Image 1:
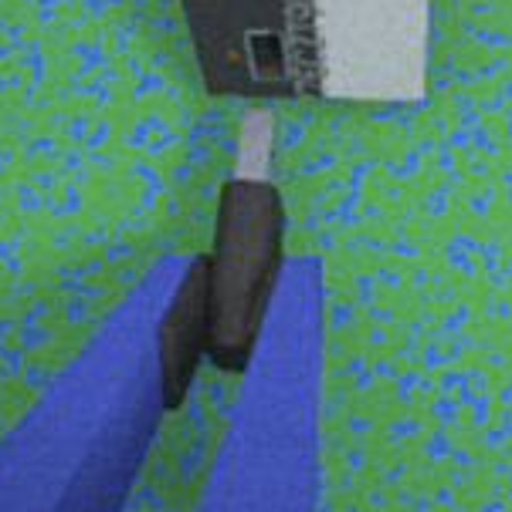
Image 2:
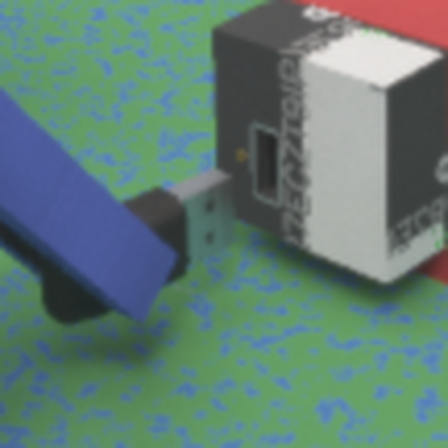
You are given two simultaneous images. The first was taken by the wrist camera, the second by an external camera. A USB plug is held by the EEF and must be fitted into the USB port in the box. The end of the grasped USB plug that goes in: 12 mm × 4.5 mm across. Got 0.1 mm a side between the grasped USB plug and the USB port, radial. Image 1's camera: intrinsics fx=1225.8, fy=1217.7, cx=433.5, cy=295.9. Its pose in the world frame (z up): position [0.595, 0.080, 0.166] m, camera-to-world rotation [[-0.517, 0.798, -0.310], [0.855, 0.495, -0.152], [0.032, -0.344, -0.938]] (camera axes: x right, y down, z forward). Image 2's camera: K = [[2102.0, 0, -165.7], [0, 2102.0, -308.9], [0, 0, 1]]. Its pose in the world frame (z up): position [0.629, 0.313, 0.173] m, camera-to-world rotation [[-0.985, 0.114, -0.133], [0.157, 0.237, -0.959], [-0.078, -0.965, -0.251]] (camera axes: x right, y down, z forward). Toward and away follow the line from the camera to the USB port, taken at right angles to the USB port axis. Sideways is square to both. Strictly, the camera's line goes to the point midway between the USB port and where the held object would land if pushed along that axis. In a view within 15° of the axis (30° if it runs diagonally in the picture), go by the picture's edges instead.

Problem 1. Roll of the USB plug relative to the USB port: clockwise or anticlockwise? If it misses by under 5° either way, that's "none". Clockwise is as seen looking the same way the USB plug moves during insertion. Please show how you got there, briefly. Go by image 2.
Across its tip, its midline runs from (222, 171) to (225, 240)
Matched to the USB port, that would run from (223, 171) to (224, 239)
So it's rolled about 2° anticlockwise
Answer: none

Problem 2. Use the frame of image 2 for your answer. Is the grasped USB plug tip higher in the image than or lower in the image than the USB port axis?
Lower

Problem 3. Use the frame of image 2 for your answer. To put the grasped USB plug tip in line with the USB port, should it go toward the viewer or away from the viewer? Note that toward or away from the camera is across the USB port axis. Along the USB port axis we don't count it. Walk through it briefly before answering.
Image 2: tip at (224, 206), USB port at (266, 164)
Image 1: tip at (264, 128), USB port at (268, 56)
Let g be the gap along the axis, d the offset away from image 2's camera, and s the offset downward in image 2
s ≈ 2.3 mm
In image 2 it looks 9.2 mm out along the axis: 0.73 g + 0.69 d = 9.2
In image 1 it looks -0.1 mm across the axis (right is positive): -0.69 d + 0.73 s = -0.1
Solving: g = 10.2 mm, d = 2.6 mm
Answer: Toward

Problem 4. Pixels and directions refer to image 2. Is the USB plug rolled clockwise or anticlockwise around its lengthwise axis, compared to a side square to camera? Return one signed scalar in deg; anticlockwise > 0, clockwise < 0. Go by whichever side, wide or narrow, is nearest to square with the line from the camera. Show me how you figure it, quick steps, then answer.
Across its tip, its midline runs from (222, 171) to (225, 240)
Square to the camera, that would run from (207, 171) to (241, 241)
So it's rolled about 35° clockwise
Answer: -35
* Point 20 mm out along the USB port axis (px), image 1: (262, 177)
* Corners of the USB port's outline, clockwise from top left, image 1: (248, 33), (281, 34), (287, 77), (256, 76)
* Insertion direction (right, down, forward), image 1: [0.00, -0.94, 0.34]
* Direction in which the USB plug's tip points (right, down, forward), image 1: [0.06, -0.93, 0.37]
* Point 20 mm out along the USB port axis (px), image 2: (185, 210)
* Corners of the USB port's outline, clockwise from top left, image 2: (254, 126), (277, 135), (279, 203), (256, 194)
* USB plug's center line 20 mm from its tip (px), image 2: (134, 248)
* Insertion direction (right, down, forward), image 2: [0.76, -0.22, 0.61]
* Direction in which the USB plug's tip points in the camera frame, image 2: [0.80, -0.19, 0.57]
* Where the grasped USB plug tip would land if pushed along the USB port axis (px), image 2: (264, 182)
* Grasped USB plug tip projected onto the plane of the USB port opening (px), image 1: (267, 68)
